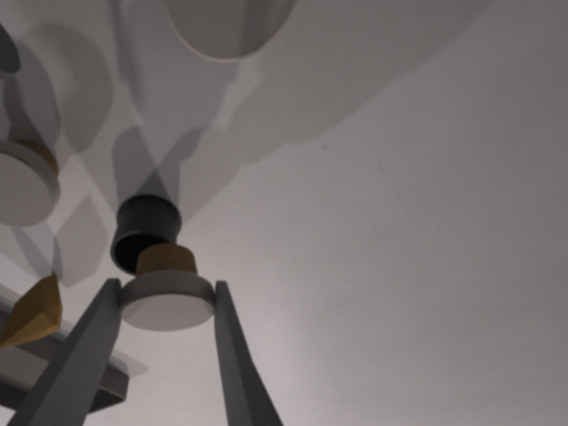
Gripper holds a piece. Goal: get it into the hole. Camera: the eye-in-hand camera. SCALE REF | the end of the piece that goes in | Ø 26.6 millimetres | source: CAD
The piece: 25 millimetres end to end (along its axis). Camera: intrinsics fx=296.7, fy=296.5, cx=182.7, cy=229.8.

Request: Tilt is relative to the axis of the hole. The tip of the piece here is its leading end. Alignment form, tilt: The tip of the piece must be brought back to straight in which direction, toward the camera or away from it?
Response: The tip must be brought back 12° away from the camera.

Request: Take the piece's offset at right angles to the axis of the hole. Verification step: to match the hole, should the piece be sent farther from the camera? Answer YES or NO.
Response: YES

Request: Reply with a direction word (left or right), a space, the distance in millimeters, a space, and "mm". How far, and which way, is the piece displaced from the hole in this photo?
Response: right 11 mm

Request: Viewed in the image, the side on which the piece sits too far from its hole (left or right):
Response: Right

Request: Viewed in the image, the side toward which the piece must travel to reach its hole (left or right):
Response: Left

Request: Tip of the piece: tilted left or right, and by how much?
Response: Left by 7°

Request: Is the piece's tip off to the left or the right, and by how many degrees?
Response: The left, 7°
